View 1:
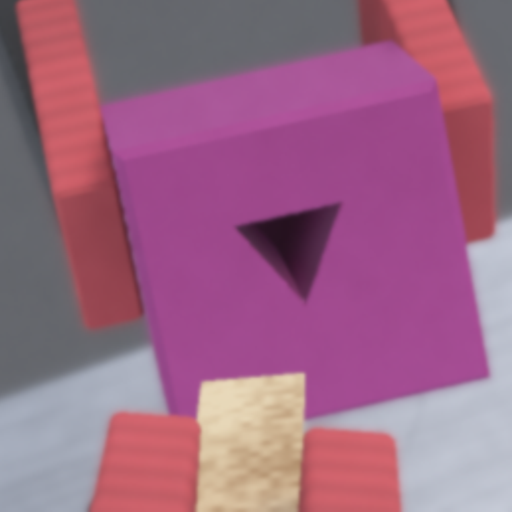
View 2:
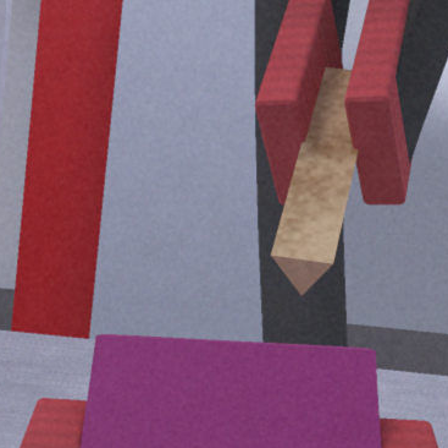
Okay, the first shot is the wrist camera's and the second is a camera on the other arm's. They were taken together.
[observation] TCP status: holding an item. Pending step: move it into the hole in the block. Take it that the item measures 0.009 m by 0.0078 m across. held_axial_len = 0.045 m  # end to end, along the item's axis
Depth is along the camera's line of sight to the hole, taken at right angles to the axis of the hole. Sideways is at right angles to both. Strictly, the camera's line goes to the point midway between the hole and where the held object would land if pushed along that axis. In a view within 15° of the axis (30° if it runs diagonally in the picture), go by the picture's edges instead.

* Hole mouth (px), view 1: (293, 245)
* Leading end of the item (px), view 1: (256, 404)
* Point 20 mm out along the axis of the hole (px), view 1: (329, 309)
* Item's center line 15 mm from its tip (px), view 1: (251, 492)
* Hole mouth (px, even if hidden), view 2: (238, 397)
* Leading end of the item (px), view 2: (301, 271)
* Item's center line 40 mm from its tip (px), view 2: (343, 101)
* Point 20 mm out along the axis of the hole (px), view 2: (242, 274)
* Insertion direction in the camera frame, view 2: [-0.10, 0.72, -0.68]
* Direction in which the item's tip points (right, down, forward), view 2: [-0.28, 0.66, -0.70]
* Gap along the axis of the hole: 2.51 cm
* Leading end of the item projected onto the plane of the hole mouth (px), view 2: (302, 423)
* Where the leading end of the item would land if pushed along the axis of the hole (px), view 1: (220, 311)
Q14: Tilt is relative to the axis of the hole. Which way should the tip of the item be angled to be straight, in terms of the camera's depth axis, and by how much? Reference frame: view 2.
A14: Away from the camera, 4.1°
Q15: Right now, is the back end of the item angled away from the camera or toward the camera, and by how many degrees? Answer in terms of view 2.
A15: Away from the camera, 4.1 degrees
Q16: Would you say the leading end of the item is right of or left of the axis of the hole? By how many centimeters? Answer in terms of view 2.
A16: Right, 0.83 cm
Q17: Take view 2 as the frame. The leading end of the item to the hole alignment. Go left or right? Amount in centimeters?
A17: Left, 0.83 cm
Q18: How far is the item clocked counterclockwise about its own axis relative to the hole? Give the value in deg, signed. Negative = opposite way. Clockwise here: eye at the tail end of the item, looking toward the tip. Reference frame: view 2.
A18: -3.9
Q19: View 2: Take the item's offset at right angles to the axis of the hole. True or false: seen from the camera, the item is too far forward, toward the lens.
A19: False
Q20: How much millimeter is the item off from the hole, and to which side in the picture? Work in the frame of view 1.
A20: 9.5 mm to the left
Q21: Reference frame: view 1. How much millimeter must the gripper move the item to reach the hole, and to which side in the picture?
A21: 9.5 mm to the right
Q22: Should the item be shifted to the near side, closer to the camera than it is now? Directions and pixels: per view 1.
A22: Yes
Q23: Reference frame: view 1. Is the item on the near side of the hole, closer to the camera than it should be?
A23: No
